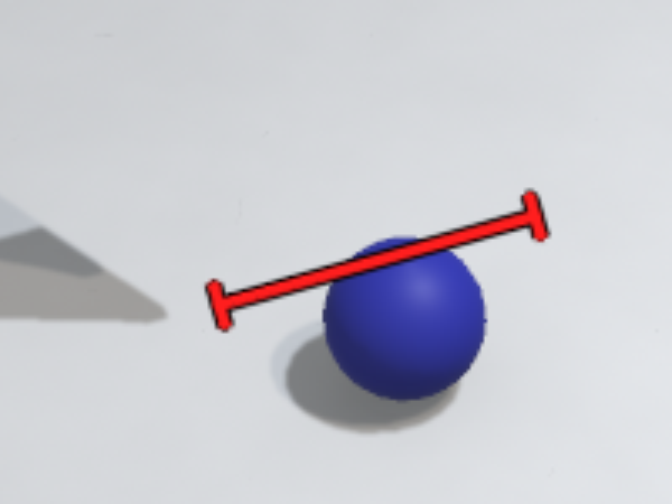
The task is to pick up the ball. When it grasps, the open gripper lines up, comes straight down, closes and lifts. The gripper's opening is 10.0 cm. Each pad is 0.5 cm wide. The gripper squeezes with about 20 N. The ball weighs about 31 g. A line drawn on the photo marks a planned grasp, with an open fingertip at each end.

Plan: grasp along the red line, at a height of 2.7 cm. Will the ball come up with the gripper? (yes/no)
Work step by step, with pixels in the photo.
Open fingertips: (219, 305) and (535, 216)
Way in: clear.
The fingers overlap it by 0.7 cm from their tips.
They only catch its edge, so the first finger pushes it aside.
Answer: no
